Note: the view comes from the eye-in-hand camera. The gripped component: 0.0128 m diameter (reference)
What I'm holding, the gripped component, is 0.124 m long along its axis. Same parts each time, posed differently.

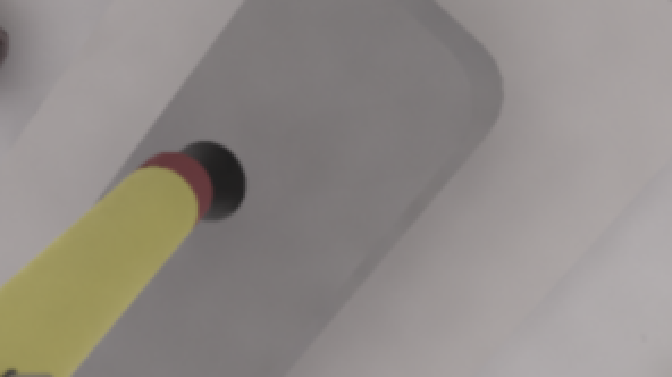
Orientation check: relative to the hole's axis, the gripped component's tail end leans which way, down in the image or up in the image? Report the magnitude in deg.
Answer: 9° down
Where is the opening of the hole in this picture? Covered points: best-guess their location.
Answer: [207, 181]
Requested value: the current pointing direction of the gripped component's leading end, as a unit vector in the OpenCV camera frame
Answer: [0.00, -0.38, 0.93]

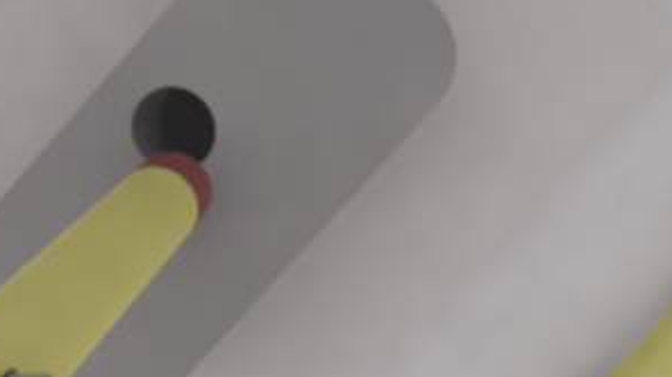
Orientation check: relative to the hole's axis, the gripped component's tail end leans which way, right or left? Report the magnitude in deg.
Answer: 5° left
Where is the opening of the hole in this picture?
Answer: [173, 129]
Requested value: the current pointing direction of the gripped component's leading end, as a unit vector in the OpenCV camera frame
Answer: [0.00, -0.38, 0.93]

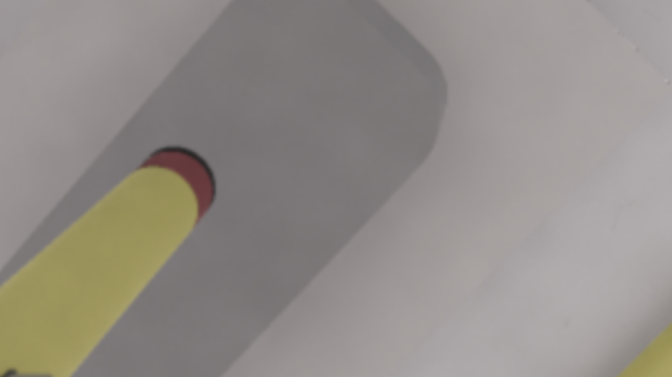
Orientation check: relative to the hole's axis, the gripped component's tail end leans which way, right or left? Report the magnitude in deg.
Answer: 0°
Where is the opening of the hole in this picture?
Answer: [176, 184]
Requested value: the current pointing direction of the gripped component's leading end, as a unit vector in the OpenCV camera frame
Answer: [0.00, -0.38, 0.93]

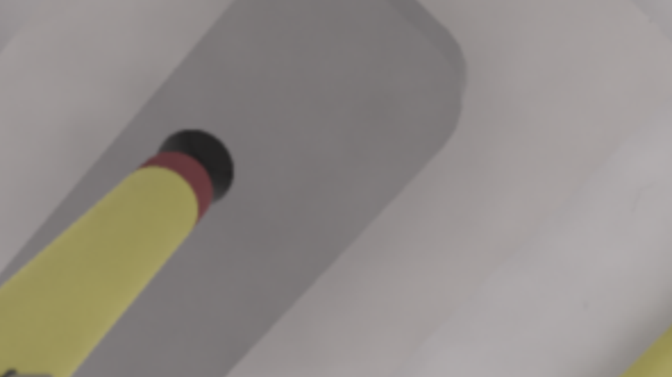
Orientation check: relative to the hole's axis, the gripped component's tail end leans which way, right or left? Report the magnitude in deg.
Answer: 0°
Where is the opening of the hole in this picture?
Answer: [194, 168]
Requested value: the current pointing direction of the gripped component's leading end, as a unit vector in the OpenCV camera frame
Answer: [0.00, -0.38, 0.93]

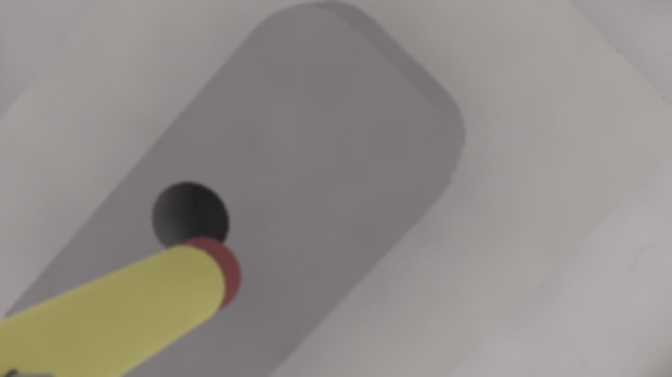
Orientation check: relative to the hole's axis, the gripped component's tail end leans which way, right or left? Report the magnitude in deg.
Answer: 1° left
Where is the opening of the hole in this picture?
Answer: [190, 220]
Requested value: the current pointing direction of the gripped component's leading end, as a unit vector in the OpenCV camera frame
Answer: [0.05, -0.23, 0.97]

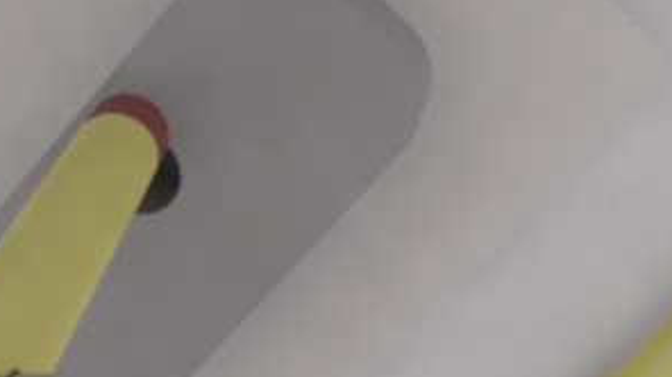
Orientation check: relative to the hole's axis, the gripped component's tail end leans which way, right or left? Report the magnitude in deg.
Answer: 4° right
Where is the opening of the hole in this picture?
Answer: [139, 173]
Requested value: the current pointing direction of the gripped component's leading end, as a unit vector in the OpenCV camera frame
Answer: [-0.07, -0.47, 0.88]

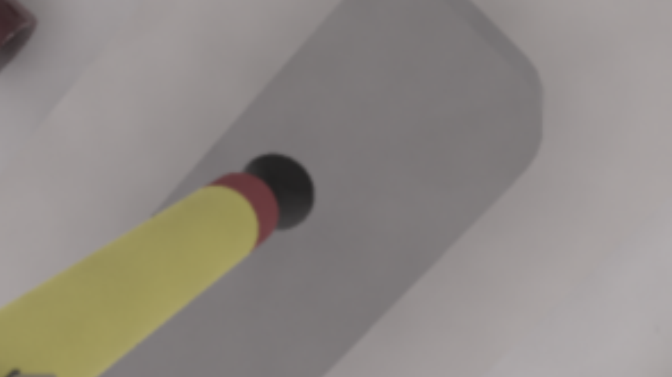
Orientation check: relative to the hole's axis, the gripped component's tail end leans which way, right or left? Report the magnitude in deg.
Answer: 6° left
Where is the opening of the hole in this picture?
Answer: [275, 192]
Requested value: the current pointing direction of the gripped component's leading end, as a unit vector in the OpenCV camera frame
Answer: [0.12, -0.34, 0.93]
